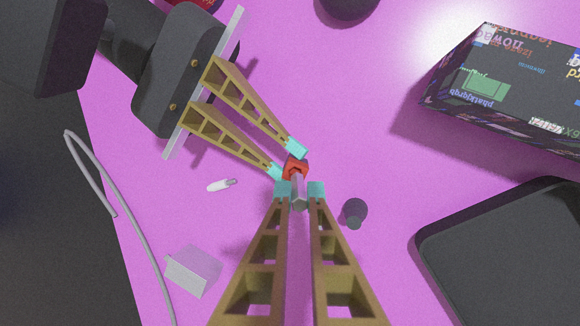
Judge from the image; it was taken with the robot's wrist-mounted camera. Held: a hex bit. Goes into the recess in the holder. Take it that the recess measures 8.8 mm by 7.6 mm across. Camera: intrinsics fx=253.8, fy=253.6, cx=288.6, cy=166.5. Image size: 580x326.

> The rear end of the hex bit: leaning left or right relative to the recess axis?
right
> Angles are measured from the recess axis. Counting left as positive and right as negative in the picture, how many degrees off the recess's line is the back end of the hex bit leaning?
-2°
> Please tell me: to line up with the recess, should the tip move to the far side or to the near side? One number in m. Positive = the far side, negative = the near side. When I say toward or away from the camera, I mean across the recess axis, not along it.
0.0008
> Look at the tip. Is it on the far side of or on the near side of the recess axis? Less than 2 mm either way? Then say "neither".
neither
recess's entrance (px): [295, 173]
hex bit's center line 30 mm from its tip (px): [299, 200]
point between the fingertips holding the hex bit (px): [299, 187]
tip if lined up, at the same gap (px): [295, 179]
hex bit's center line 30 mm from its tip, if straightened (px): [297, 199]
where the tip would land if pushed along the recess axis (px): [297, 172]
